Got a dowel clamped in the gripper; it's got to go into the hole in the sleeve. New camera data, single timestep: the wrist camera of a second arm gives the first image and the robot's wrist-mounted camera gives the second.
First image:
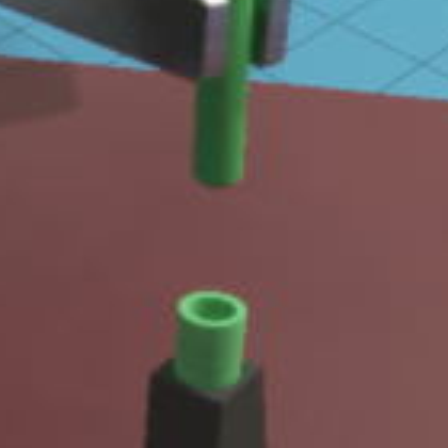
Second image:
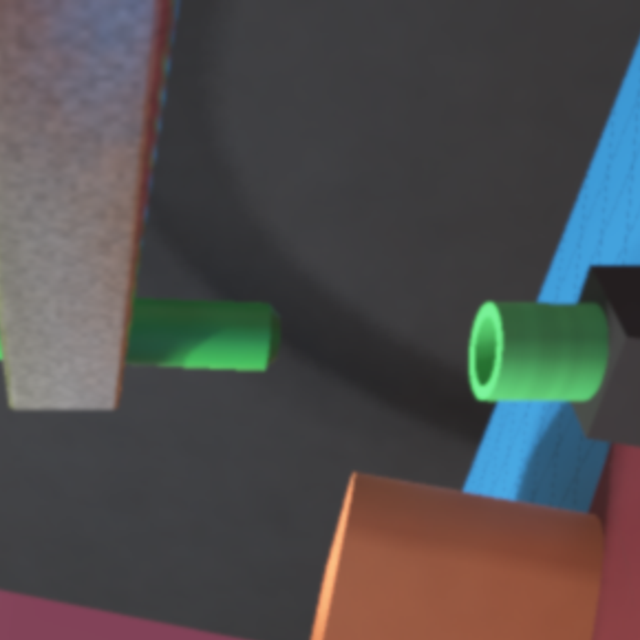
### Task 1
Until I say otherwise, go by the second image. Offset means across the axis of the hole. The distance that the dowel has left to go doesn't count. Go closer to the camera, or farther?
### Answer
Closer.
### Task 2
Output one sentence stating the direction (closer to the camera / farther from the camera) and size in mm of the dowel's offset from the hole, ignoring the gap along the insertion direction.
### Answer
The dowel is 2 mm farther from the camera.
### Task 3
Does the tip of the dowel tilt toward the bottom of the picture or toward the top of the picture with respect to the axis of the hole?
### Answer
down
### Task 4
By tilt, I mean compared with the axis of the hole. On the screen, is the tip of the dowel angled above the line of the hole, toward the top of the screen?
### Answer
No
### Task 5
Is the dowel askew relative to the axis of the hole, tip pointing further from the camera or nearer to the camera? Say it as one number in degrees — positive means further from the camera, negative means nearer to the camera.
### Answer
-2
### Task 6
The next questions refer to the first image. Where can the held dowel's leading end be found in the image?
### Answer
(216, 181)
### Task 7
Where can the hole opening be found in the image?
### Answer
(212, 308)
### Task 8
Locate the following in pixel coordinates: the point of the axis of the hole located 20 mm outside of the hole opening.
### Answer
(223, 189)
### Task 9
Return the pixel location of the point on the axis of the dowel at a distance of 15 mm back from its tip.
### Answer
(221, 82)
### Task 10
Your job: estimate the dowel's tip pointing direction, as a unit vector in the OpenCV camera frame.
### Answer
[-0.07, 0.82, 0.56]
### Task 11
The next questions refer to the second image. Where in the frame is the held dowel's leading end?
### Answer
(277, 337)
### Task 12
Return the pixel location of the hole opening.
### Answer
(485, 351)
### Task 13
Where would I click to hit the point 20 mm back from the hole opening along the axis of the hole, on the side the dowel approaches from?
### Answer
(300, 351)
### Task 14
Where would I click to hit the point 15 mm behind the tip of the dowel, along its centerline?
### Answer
(140, 331)
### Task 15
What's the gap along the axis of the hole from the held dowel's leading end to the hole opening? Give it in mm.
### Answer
22 mm
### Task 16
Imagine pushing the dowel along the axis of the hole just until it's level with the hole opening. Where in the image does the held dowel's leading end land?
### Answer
(479, 337)
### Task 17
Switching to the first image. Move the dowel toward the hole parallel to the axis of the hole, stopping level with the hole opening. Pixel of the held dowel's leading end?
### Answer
(204, 316)
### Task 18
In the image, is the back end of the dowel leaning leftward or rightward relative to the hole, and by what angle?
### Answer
Leftward, 2°
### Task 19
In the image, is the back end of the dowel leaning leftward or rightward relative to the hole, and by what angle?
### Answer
Leftward, 2°
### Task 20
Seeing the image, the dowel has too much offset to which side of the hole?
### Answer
The left
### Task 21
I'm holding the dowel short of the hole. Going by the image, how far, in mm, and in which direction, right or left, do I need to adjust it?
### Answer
1 mm, right
